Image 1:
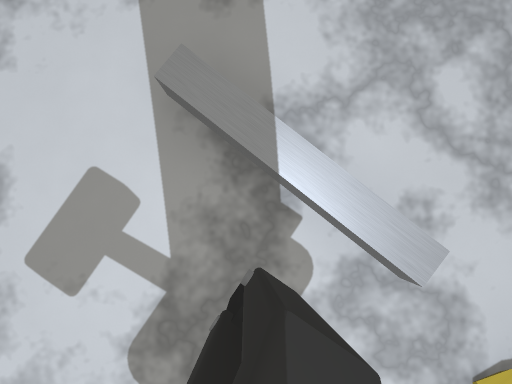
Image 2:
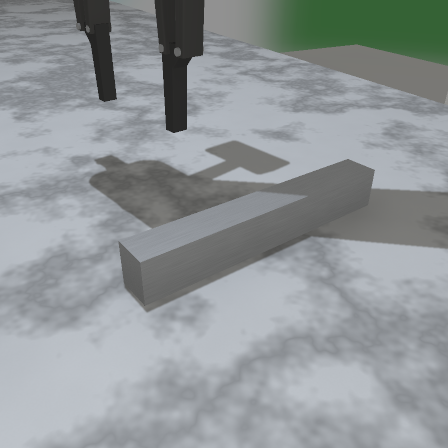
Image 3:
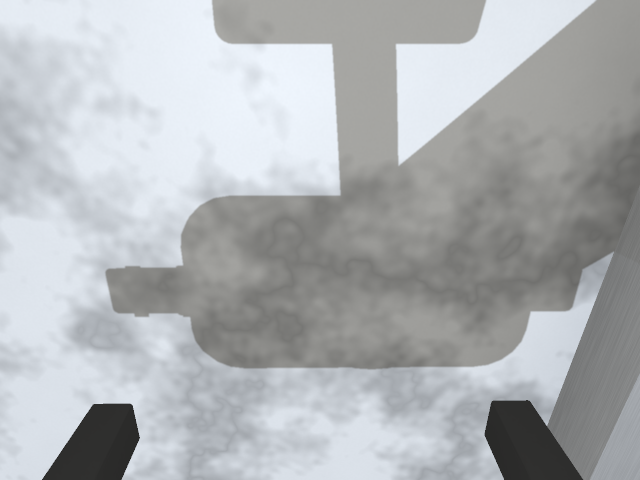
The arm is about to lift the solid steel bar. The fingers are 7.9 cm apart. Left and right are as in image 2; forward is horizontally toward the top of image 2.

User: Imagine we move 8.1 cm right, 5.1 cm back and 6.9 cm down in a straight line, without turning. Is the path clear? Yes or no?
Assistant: No
